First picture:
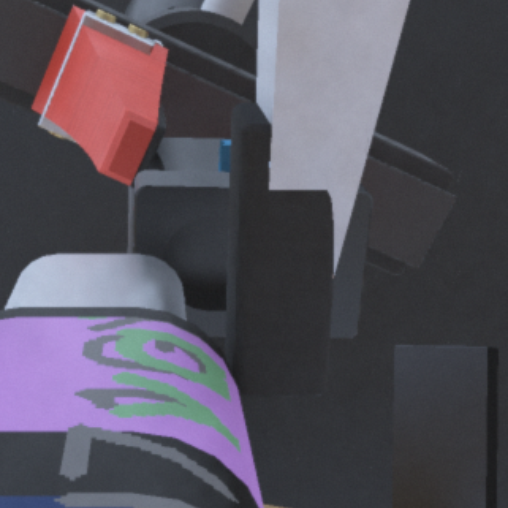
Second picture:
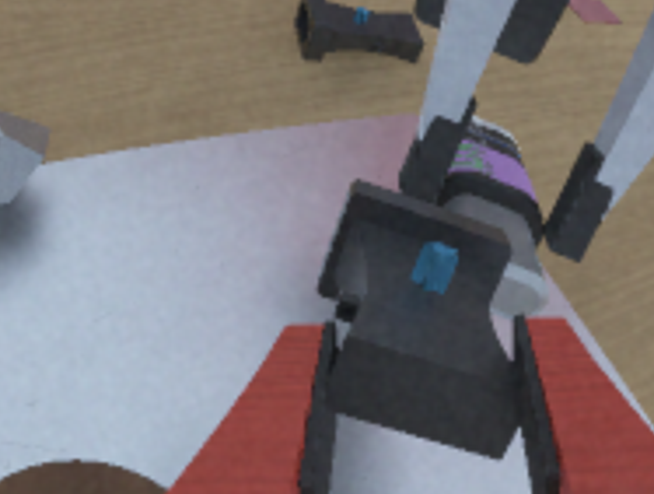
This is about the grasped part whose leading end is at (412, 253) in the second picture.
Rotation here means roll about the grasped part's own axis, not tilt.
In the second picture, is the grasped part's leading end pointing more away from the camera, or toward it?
away
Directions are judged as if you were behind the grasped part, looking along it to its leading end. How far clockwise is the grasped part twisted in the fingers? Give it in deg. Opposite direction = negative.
22.7
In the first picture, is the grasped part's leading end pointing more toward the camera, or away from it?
toward
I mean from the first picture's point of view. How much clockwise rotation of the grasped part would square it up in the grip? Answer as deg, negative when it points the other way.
22.7
